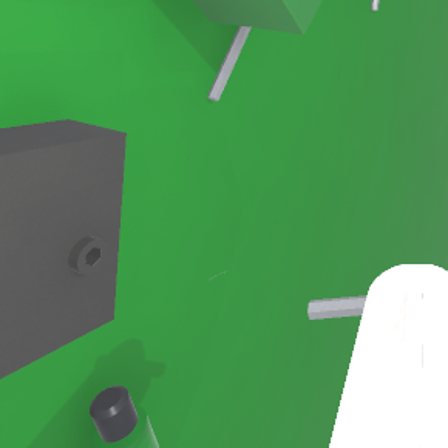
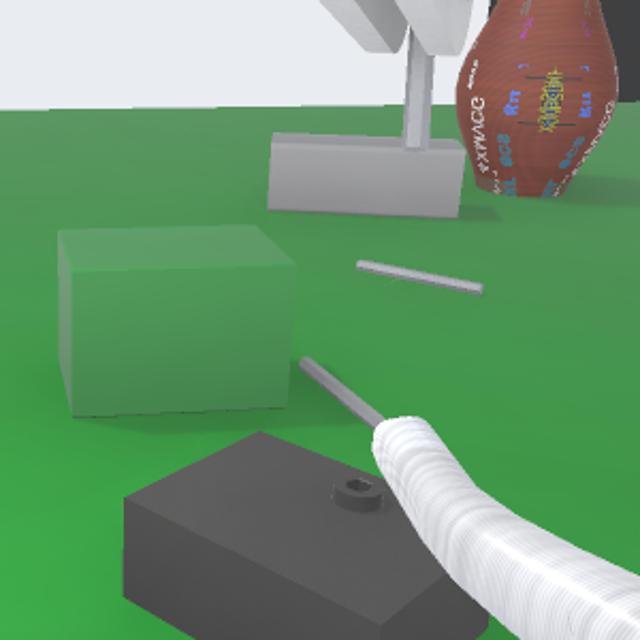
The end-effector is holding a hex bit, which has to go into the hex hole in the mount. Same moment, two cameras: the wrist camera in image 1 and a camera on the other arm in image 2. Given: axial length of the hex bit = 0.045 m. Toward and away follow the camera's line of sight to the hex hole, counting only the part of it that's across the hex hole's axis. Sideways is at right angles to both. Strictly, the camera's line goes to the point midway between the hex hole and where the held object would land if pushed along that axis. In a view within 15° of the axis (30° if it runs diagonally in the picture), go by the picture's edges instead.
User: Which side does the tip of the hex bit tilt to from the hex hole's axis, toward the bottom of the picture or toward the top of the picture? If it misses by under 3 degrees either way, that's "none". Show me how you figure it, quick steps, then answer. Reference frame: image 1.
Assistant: Tip at [309, 310]
10 mm back along its center line: [355, 306]
If it were straight, that would be at [350, 323]
The difference has a component of 18.1 px toward the top of the picture
At about 5.08 px/mm, that's 18.1 / 5.08 = 3.6 mm
Its tail end leans asin(3.6 / 10) = 21° that way, so its tip points toward the bottom of the picture
Final answer: down
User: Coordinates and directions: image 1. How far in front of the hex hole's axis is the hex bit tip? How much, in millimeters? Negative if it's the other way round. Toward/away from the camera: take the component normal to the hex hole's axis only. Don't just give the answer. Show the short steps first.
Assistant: Image 1: tip at [309, 310], hex hole at [93, 256]
Image 2: tip at [414, 149], hex hole at [359, 485]
Let g be the gap along the axis, d the offset away from image 1's camera, and s the offset downward in image 1
s ≈ -3.6 mm
In image 1 it looks 43.9 mm out along the axis: 0.73 g + 0.69 d + 0.01 s = 43.9
In image 2 it looks 3.0 mm across the axis (right is positive): 0.89 d + 0.46 s = 3.0
Solving: g = 55.2 mm, d = 5.2 mm
Final answer: -5.2
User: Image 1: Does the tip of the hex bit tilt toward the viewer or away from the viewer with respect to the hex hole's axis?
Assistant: toward
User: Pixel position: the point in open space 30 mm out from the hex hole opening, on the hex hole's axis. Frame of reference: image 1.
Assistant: [194, 290]
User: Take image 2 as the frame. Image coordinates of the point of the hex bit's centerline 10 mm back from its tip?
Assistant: [419, 85]
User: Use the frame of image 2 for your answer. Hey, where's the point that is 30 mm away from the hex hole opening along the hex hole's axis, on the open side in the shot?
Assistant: [376, 316]
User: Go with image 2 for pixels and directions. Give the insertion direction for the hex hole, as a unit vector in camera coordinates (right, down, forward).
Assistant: [-0.01, 0.94, 0.35]
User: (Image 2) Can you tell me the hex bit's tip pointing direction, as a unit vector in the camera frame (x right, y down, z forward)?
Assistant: [-0.07, 1.00, -0.03]
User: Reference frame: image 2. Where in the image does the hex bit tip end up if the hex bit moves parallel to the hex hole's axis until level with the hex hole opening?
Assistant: [378, 472]
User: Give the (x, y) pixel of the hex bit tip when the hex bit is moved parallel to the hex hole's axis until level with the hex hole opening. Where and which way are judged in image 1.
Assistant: [116, 247]
